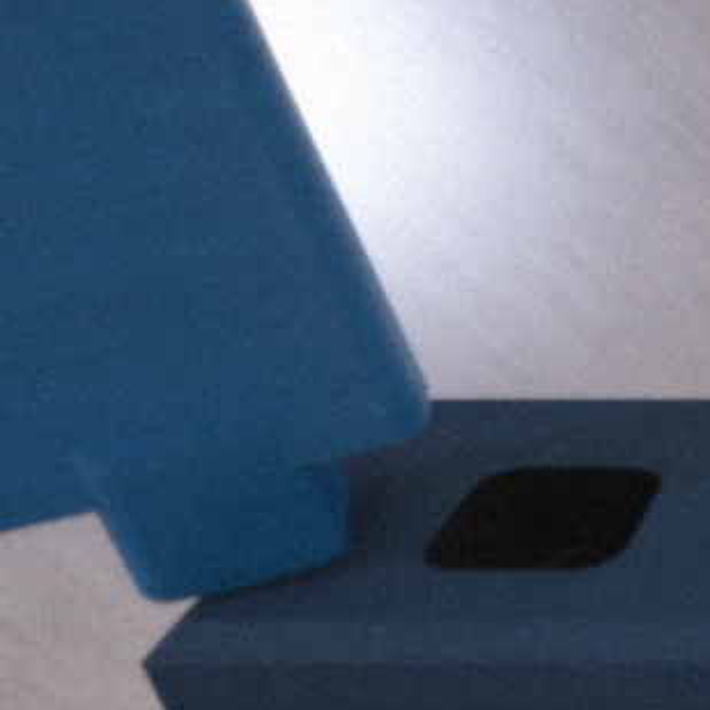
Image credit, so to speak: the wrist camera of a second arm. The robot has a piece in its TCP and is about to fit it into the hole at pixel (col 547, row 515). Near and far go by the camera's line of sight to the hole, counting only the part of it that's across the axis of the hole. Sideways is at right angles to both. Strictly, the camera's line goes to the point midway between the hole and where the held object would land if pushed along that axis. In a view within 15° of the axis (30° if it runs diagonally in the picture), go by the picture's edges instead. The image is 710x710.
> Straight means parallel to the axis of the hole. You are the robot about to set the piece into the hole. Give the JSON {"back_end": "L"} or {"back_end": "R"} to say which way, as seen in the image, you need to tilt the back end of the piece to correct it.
{"back_end": "R"}

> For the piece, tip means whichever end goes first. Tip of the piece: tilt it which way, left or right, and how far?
2° to the left

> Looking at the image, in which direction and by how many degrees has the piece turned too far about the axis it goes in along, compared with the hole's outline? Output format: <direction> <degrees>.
counterclockwise 25

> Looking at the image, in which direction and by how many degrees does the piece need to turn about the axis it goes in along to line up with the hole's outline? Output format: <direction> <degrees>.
clockwise 25

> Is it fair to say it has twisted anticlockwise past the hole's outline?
Yes

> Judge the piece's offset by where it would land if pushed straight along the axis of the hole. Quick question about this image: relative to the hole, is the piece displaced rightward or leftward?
It's displaced leftward.

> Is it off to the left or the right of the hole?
left

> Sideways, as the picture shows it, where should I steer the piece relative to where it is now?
Further right
